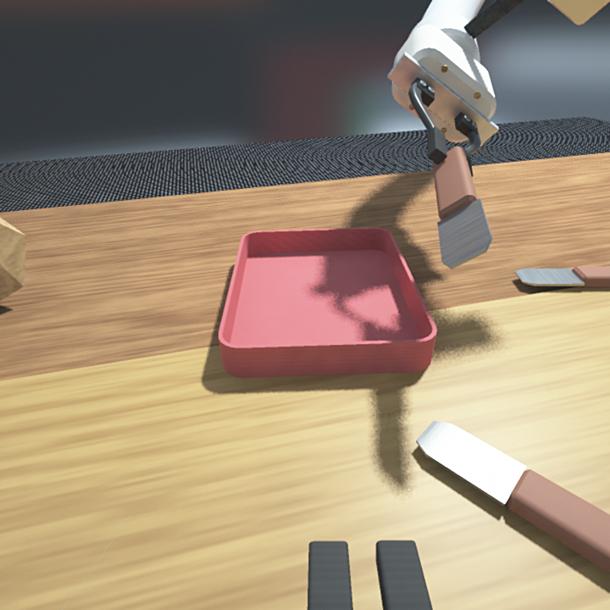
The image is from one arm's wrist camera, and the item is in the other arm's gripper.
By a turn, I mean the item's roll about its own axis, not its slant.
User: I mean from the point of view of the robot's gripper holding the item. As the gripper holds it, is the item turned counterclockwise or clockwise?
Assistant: Counterclockwise
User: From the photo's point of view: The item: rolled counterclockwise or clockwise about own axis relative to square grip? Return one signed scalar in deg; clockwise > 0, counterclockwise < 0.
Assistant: 16
